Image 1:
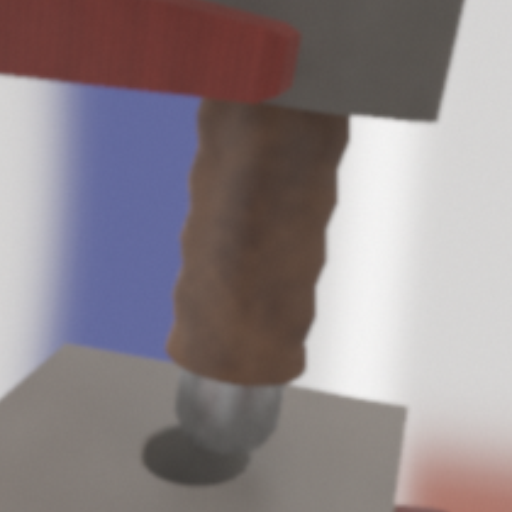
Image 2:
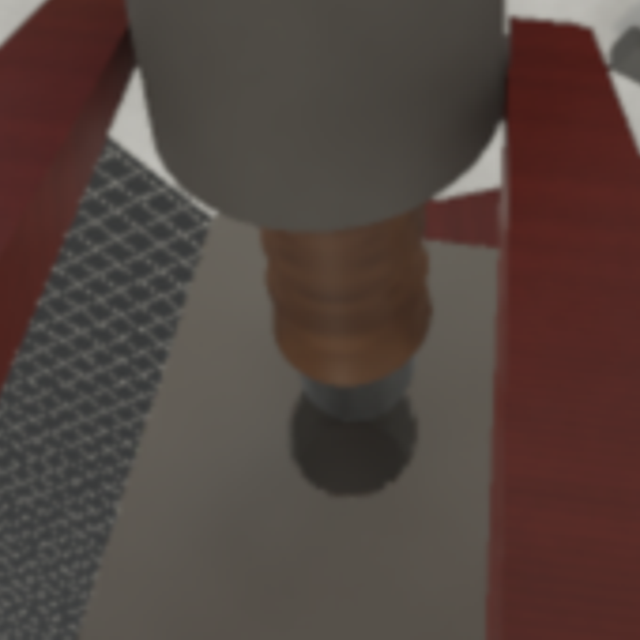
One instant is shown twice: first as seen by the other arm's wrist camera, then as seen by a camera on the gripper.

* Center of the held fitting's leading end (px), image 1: (223, 431)
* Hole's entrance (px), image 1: (195, 452)
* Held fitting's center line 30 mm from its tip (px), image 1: (277, 100)
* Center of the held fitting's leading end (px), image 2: (359, 377)
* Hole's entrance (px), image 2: (352, 429)
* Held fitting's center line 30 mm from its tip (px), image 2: (330, 95)
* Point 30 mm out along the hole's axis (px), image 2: (351, 177)
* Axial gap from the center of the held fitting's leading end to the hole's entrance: 2.9 mm
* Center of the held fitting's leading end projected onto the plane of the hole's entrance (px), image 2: (359, 398)
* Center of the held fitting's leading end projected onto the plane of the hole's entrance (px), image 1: (222, 458)
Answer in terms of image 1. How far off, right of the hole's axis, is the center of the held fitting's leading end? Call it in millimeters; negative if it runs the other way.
2.5
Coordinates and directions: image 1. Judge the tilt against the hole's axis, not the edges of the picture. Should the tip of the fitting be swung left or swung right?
It should be swung right.
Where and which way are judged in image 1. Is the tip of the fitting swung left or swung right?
It's swung left.
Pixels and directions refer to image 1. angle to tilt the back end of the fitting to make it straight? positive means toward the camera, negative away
+4°
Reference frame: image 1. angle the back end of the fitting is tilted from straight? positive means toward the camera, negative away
-4°
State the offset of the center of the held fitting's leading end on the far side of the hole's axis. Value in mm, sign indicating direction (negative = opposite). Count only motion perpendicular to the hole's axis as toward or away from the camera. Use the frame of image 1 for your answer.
-0.8
